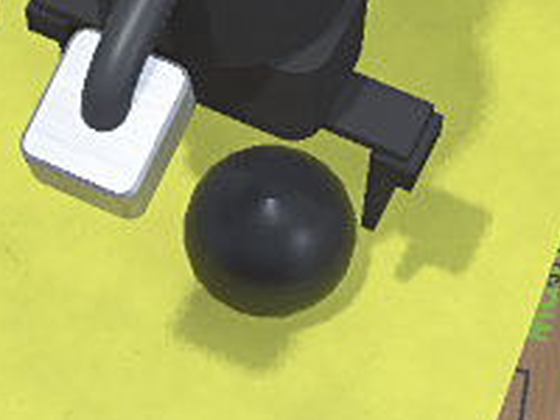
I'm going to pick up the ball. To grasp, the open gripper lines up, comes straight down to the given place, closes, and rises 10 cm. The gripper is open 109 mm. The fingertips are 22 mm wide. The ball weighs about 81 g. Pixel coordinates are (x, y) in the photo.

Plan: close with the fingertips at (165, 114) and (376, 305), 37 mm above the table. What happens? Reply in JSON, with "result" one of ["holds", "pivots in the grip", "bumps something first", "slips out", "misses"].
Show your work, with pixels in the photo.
Way in: clear.
The fingers overlap it by 27 mm from their tips.
Width at the pads: 61 mm
Once gripped, the pads press on it about 10° from head-on.
Weight: about 81 g
Center of mass: (270, 231), 5 mm horizontally from the middle of where it's gripped
The pads can hold that.
Answer: {"result": "holds"}
